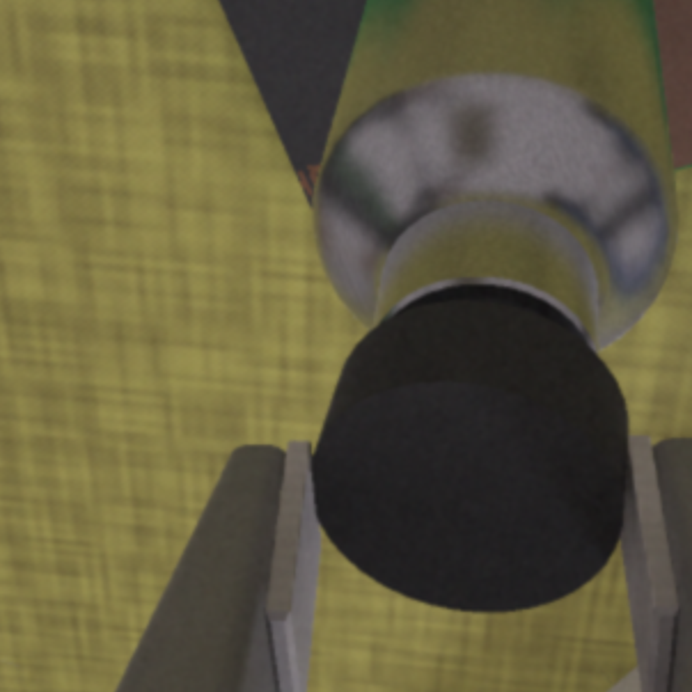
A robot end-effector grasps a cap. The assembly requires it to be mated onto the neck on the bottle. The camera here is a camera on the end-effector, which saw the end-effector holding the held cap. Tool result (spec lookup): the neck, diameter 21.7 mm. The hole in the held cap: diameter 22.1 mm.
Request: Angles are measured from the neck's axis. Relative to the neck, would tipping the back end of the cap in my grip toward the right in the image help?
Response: Yes
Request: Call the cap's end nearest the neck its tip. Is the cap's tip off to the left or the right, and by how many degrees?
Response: The right, 4.5°
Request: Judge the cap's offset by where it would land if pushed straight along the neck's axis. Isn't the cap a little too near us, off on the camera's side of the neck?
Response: No
